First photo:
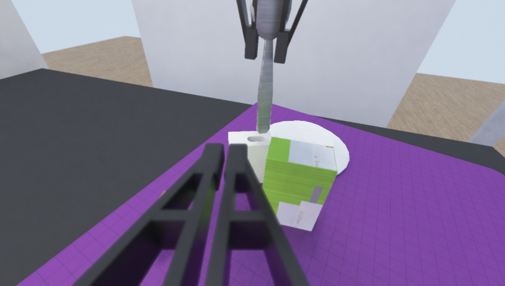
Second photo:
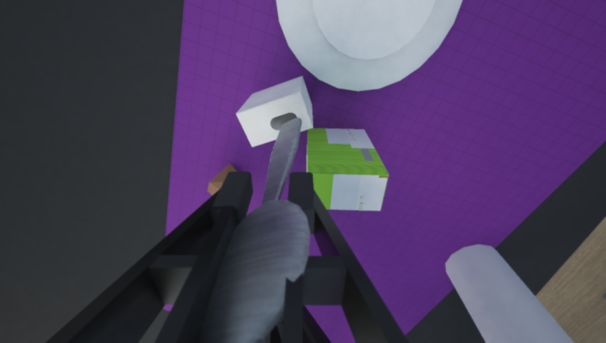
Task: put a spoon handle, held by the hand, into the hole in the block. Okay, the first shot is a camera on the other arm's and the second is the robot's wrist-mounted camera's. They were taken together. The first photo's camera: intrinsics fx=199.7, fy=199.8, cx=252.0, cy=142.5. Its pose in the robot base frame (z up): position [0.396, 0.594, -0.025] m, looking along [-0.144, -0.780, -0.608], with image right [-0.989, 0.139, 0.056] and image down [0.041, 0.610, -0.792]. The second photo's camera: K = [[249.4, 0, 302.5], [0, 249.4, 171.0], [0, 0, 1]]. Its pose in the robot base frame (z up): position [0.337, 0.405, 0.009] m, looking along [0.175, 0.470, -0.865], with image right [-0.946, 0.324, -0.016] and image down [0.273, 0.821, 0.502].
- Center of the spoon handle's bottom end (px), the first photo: [262, 132]
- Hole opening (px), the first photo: [256, 138]
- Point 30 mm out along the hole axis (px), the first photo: [258, 110]
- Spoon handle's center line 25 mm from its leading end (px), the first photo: [264, 108]
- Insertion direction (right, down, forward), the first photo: [-0.06, 0.79, 0.61]
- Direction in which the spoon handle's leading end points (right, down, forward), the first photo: [-0.02, 0.80, 0.60]
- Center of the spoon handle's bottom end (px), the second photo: [292, 121]
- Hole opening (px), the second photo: [283, 121]
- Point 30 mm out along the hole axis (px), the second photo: [278, 141]
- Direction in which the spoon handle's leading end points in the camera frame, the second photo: [0.05, -0.50, 0.87]
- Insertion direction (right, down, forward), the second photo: [0.02, -0.50, 0.86]
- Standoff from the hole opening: 6.5 mm
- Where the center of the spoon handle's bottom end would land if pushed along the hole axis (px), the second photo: [292, 118]
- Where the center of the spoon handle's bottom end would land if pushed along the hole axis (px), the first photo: [262, 138]

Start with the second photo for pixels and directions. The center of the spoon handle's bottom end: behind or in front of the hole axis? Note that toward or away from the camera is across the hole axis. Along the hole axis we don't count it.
In front

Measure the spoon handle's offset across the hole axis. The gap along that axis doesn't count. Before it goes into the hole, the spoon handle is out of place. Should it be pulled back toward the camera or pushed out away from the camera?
Pushed out

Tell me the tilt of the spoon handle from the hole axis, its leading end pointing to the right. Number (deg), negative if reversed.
2

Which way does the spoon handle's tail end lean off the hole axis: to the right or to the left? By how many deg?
2 degrees left

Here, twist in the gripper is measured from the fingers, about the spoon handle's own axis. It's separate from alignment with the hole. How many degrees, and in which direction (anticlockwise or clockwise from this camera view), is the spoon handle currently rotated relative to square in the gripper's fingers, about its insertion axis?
26°, anticlockwise

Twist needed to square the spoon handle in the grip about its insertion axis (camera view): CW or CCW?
CW

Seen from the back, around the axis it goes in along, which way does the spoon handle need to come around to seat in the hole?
Clockwise

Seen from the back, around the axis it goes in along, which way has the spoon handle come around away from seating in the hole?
Counterclockwise

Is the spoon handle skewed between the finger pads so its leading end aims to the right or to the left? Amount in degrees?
3 degrees right
